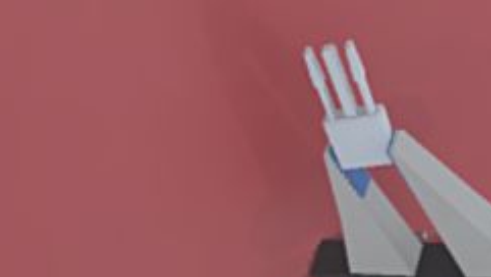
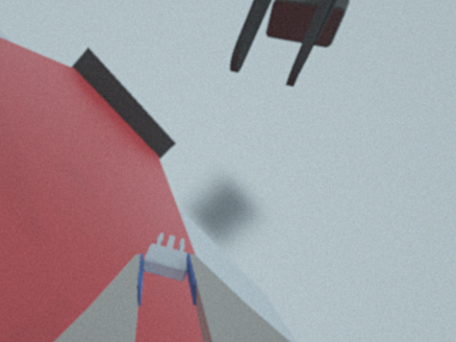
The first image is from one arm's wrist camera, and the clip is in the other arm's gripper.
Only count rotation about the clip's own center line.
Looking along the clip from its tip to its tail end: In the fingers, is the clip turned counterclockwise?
yes
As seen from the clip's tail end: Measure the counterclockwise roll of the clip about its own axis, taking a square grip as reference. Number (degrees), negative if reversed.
-14.0
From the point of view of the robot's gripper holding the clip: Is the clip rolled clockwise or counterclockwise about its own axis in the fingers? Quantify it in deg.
clockwise, 14.0°
